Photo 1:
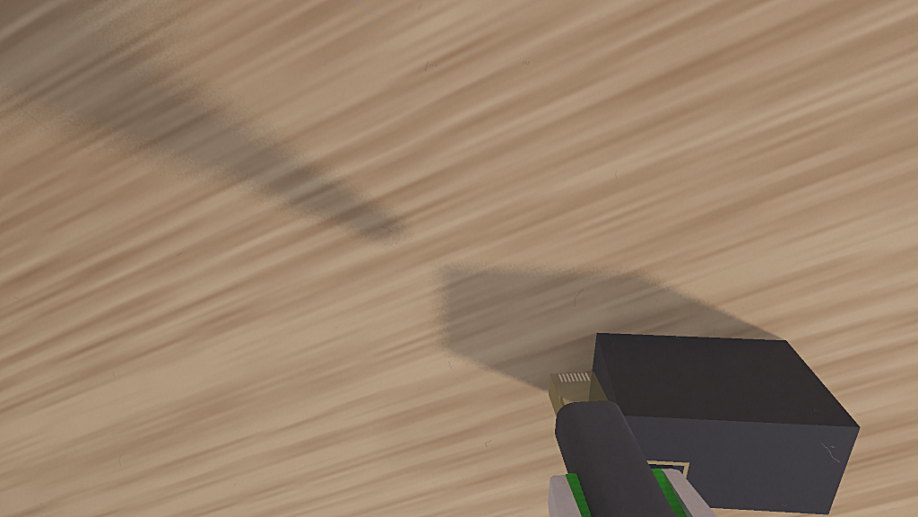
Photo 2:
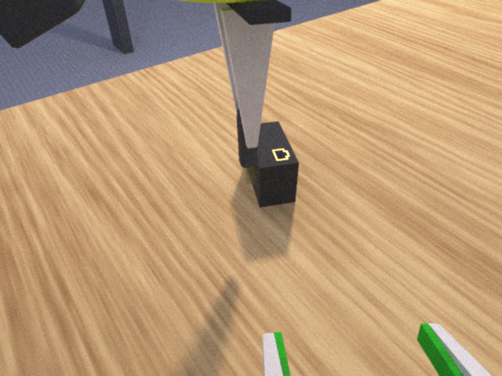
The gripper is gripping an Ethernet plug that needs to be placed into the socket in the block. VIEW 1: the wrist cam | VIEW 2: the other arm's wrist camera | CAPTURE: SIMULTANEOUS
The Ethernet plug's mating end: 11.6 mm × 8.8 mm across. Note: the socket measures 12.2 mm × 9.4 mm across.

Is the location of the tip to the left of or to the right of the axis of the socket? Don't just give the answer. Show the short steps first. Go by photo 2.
Tip at (249,180), socket at (280,154)
Gap along the axis ≈ 2.0 mm
Pushed straight in, it lands at (249,182)
Its miss has a component of 30.4 px to the left
Scale that way ≈ 1.29 px/mm
Offset = 30.4 / 1.29 = 23.6 mm
Final answer: Left
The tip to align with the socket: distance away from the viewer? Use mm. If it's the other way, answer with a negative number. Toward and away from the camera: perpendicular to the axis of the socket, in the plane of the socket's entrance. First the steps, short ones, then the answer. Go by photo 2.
Photo 2: tip at (249,180), socket at (280,154)
Photo 1: tip at (570,382), socket at (660,474)
Let g be the gap along the axis, d the offset away from photo 2's camera, and s the offset to the right in photo 2
s ≈ -23.6 mm
In photo 2 it looks -20.0 mm out along the axis: 0.8 g + 0.6 d + 0.03 s = -20.0
In photo 1 it looks -14.3 mm across the axis (right is positive): 0.81 d - 0.59 s = -14.3
Solving: g = 2.0 mm, d = -34.8 mm
Final answer: 34.8
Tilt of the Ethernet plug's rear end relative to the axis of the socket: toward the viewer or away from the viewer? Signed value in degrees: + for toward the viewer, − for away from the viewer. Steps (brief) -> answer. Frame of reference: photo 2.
If it were straight, the Ethernet plug would be seen about 49° from end-on
It's seen about 58° from end-on
Its rear end leans 58 - 49 = 9° away from the viewer, so its tip points toward the viewer
Final answer: -9
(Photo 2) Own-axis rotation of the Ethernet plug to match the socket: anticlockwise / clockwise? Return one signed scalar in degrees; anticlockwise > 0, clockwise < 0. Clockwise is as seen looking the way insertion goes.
0
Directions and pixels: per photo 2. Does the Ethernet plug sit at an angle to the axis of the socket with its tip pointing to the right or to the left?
Right
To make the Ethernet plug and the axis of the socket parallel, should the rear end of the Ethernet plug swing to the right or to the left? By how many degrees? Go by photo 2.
Right, 2°
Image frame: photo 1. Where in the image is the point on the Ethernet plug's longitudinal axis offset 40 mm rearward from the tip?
(622,505)
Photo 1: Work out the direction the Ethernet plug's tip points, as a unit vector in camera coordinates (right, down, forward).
[-0.08, -0.41, 0.91]
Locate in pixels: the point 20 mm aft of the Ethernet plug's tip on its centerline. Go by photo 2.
(248,156)
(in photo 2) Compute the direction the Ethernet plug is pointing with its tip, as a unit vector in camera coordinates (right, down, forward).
[0.04, 0.84, 0.55]
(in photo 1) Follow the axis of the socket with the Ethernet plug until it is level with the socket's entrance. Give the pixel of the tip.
(569,378)
